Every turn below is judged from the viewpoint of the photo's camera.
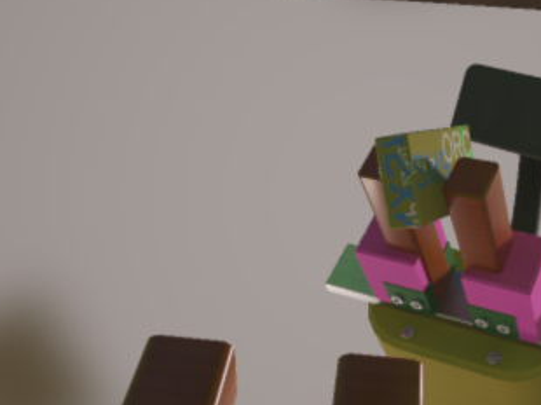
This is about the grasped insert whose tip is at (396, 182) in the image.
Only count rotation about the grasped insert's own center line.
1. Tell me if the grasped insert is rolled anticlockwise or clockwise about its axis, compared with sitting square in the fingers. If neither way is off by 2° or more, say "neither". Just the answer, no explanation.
anticlockwise
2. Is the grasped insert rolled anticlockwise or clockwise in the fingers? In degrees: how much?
anticlockwise, 17°
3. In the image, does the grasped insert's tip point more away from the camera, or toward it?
toward
